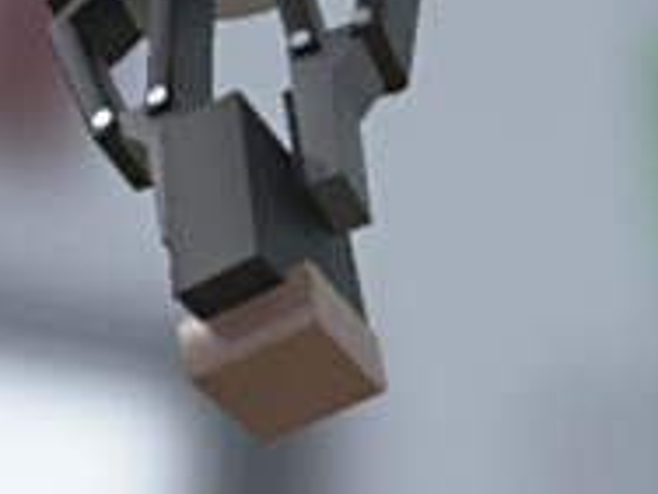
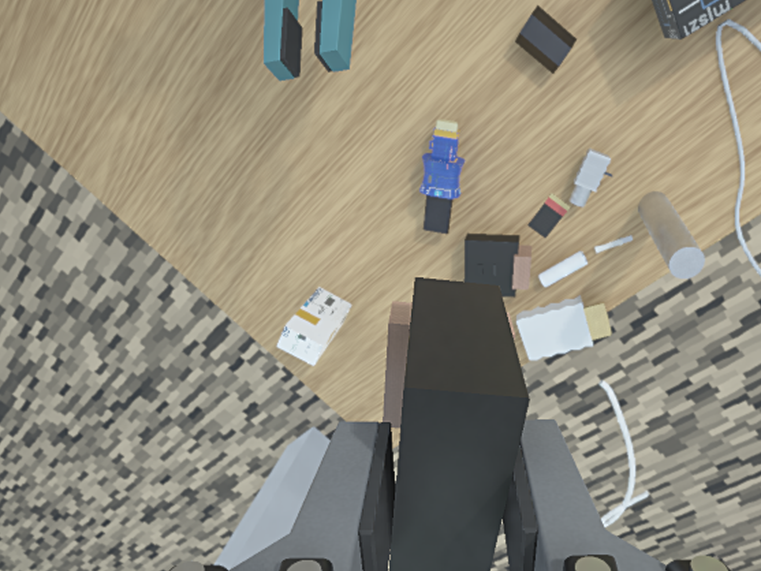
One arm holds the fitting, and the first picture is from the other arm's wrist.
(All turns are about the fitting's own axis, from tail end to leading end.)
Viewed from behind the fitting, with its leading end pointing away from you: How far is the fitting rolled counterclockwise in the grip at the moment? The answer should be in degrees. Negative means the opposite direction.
-7
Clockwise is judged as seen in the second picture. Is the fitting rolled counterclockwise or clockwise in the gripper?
Clockwise
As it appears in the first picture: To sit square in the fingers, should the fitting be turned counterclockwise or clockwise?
Clockwise
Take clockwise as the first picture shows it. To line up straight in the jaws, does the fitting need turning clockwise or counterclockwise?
Clockwise
